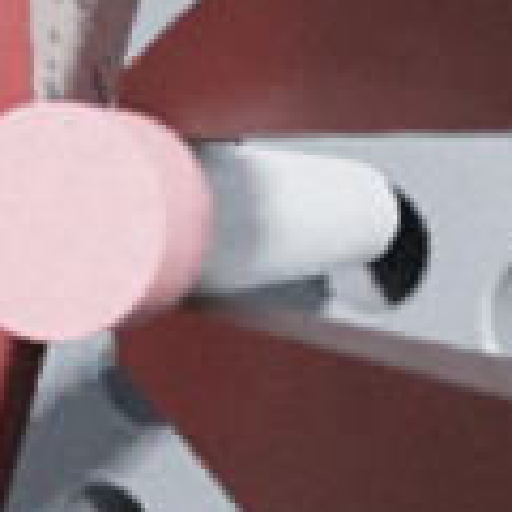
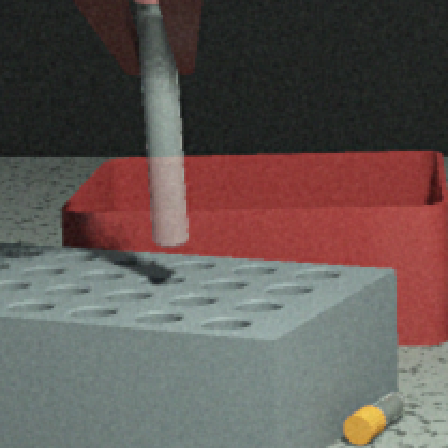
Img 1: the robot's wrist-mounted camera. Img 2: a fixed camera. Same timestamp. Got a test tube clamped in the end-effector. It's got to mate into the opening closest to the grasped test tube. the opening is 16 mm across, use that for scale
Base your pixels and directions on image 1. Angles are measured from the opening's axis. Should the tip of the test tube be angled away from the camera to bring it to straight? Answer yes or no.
no

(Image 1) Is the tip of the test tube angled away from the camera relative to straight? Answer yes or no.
yes

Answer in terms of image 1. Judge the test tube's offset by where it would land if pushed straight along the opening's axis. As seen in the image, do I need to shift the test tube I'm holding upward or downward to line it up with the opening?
downward

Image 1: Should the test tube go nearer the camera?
No

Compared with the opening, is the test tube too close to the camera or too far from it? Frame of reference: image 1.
Too close

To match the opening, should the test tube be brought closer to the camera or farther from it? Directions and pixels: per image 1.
Farther
